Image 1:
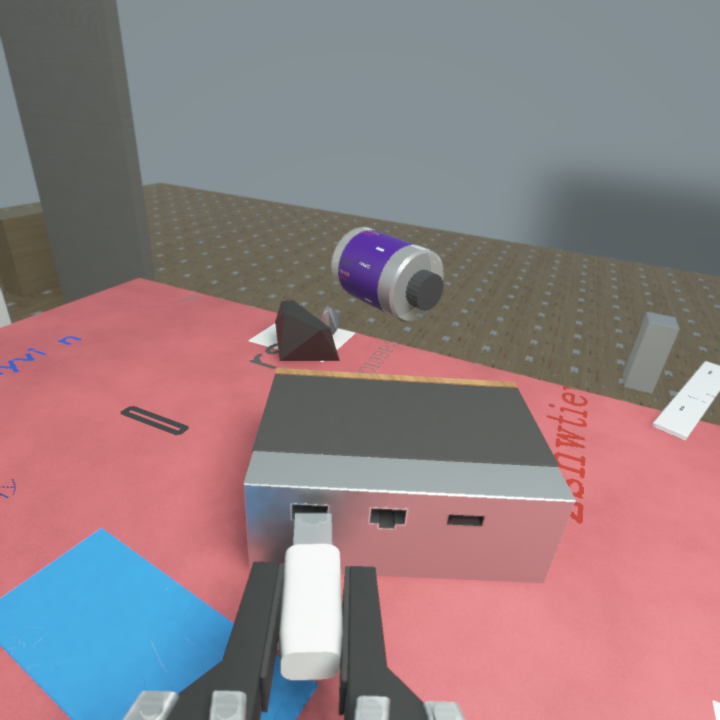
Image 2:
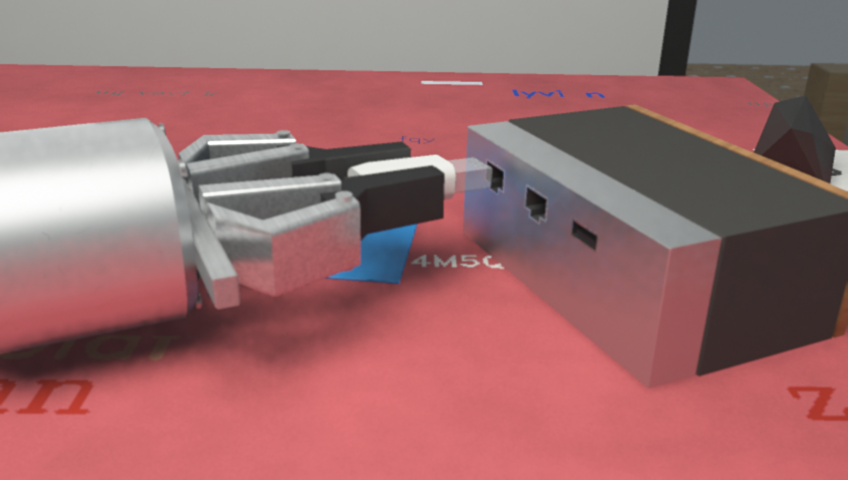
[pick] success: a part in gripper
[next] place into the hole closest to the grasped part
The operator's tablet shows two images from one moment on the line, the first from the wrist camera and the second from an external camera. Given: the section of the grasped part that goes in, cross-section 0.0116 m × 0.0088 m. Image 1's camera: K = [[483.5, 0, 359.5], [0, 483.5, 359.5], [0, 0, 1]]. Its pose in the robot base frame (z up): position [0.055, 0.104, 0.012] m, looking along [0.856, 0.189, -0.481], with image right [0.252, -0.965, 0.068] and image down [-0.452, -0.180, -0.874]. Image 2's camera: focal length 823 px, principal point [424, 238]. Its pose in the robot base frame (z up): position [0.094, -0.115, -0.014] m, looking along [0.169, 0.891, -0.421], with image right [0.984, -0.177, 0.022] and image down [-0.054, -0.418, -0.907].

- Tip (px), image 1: [313, 520]
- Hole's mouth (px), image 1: [309, 512]
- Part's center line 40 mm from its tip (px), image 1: [310, 639]
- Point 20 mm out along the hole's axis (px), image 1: [303, 562]
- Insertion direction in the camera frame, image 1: [0.00, -0.48, 0.88]
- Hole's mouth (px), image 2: [494, 175]
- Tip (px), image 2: [482, 171]
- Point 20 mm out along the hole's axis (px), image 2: [442, 183]
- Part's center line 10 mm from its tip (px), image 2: [457, 175]
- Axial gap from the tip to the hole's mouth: 5.9 mm
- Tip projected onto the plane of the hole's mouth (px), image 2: [497, 169]
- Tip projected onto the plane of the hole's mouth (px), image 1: [314, 507]

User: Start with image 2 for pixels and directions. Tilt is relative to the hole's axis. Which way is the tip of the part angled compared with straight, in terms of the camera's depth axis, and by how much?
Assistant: Away from the camera, 5°

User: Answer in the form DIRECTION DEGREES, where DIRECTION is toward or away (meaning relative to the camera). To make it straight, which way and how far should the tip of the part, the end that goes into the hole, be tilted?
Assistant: toward 5

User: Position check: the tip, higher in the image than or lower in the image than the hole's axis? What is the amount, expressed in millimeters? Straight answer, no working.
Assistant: Higher, 1.9 mm

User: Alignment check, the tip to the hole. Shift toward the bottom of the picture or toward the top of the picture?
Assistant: Down

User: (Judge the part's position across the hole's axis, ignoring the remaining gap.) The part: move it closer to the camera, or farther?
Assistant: Farther

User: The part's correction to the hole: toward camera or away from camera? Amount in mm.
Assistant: Away from camera, 2.5 mm.

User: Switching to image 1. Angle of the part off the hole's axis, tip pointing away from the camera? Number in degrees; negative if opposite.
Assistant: 3

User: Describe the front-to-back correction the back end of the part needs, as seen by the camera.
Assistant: Leaning away from the camera
